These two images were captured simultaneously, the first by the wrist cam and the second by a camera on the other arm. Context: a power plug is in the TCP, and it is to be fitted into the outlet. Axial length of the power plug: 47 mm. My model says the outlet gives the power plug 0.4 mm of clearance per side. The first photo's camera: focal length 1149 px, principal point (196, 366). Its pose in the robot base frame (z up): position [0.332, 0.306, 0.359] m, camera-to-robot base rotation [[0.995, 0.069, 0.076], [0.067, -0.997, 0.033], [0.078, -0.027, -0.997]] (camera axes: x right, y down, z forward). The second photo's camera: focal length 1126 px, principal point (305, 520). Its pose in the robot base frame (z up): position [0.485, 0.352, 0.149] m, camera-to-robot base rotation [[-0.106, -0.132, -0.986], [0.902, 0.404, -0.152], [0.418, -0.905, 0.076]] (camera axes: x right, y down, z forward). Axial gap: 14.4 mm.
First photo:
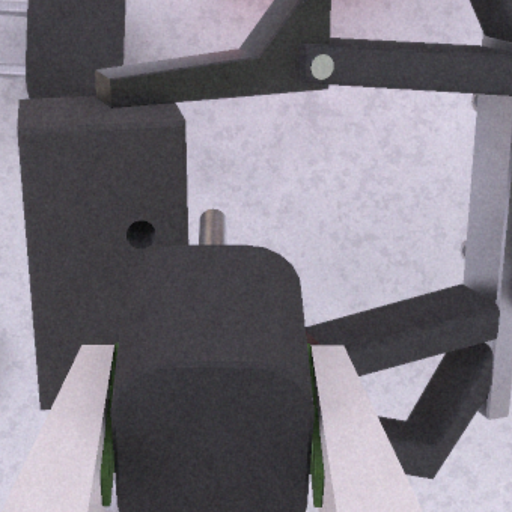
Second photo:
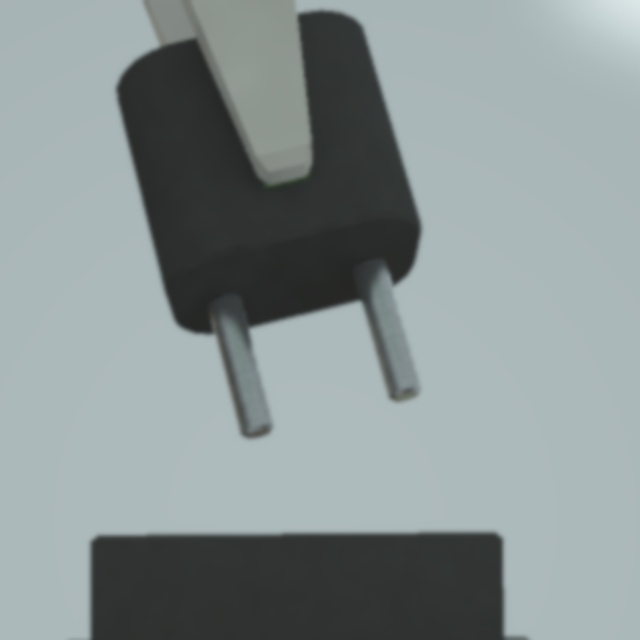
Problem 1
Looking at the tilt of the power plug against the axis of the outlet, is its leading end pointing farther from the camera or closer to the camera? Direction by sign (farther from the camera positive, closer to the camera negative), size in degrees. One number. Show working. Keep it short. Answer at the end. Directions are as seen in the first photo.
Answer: Leading end at (212, 269)
30 mm back along its center line: (212, 383)
If it were straight, that would be at (242, 338)
The difference has a component of 37.0 px farther from the camera
At about 6.41 px/mm, that's 37.0 / 6.41 = 5.8 mm
Its back end leans asin(5.8 / 30) = 11° that way, so its leading end points closer to the camera
=> -11
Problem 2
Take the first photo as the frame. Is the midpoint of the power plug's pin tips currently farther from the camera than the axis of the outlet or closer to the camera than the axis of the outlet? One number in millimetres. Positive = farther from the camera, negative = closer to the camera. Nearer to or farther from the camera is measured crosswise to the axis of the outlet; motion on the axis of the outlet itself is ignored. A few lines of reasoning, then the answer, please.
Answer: The first photo: leading end at (212, 269), outlet at (143, 286)
The second photo: leading end at (332, 415), outlet at (275, 535)
Let g be the gap along the axis, d the offset away from the first photo's camera, and s the offset to the right in the first photo
s ≈ 12.1 mm
In the first photo it looks 0.1 mm out along the axis: 0.34 g + 0.94 d - 0.08 s = 0.1
In the second photo it looks 14.8 mm out along the axis: 1.0 g + 0.01 d + 0.04 s = 14.8
Solving: g = 14.4 mm, d = -4.1 mm
=> -4.1
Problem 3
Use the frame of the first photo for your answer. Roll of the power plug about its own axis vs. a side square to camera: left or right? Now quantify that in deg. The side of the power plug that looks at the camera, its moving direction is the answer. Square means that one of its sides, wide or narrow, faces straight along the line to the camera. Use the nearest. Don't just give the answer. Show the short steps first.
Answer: Across its leading end, its midline runs from (200, 269) to (225, 269)
Square to the camera, that would run from (200, 269) to (225, 269)
So it's rolled about 0°
=> 0°
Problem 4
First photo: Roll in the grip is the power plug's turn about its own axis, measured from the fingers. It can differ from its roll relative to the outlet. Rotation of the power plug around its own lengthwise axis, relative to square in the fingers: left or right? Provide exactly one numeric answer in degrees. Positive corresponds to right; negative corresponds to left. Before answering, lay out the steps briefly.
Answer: Across its leading end, its midline runs from (200, 269) to (225, 269)
Square in the fingers, that would run from (200, 269) to (225, 269)
So it's rolled about 0°
=> 0
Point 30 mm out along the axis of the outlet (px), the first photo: (159, 352)
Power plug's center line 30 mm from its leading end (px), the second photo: (273, 199)
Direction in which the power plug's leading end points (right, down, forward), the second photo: [0.25, 0.95, -0.19]
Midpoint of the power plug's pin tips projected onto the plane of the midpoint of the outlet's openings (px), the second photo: (333, 531)
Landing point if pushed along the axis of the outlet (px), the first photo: (201, 243)
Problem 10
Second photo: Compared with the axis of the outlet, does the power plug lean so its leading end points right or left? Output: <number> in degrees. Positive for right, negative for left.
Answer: +14
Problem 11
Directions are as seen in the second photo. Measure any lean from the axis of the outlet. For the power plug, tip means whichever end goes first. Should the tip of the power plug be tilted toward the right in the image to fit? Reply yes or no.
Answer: no
